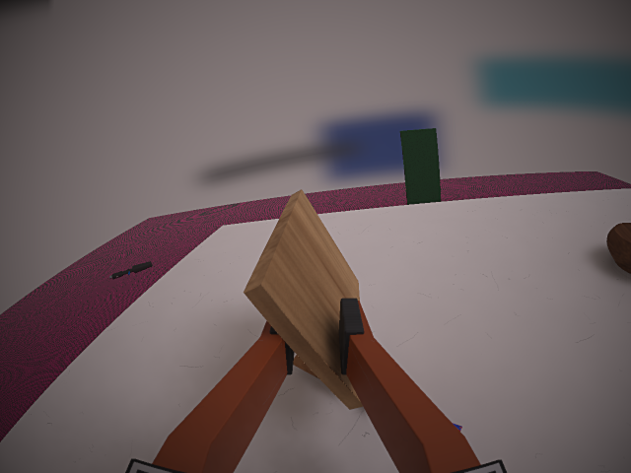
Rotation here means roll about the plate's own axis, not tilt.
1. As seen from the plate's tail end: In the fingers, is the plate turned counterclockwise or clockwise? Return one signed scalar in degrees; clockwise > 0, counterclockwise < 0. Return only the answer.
-30.5
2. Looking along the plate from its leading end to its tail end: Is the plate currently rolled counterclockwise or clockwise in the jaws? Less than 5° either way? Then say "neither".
Clockwise
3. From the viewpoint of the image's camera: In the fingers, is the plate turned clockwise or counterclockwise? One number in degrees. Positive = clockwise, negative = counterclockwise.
-30.5
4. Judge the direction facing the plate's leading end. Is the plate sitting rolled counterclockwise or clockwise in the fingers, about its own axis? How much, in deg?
30.5° clockwise
